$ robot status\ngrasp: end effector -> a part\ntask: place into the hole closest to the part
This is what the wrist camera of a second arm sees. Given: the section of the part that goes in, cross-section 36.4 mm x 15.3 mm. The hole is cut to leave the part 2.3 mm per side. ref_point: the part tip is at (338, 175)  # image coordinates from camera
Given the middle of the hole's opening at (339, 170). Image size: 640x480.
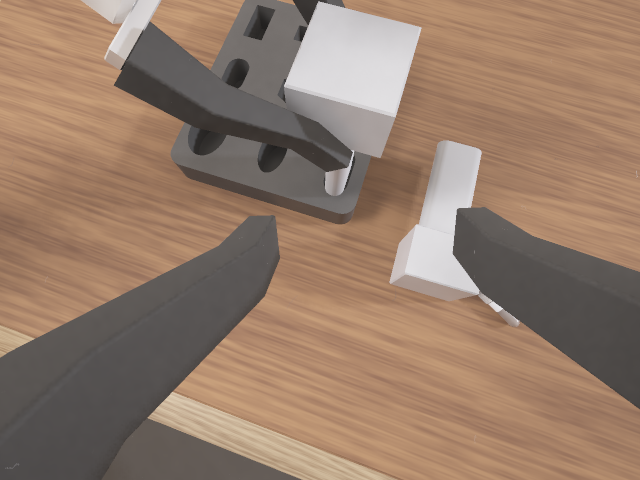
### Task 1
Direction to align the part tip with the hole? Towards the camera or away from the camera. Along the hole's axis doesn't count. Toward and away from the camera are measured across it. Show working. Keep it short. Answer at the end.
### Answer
Tip at (338, 175), hole at (339, 170)
Gap along the axis ≈ 2.9 mm
Pushed straight in, it lands at (338, 177)
Its miss has a component of 6.7 px towards the camera
Scale that way ≈ 1.12 px/mm
Offset = 6.7 / 1.12 = 6.0 mm
=> away
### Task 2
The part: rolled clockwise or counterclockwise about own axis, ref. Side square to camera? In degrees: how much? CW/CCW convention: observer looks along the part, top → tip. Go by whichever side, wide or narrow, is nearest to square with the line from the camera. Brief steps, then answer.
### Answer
Across its tip, its midline runs from (329, 172) to (347, 178)
Square to the camera, that would run from (328, 174) to (347, 176)
So it's rolled about 9° clockwise
=> clockwise, 9°
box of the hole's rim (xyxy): [323, 148, 355, 193]
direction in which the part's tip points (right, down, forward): [-0.01, 0.26, 0.96]
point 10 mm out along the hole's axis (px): (340, 164)
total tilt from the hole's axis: 0°
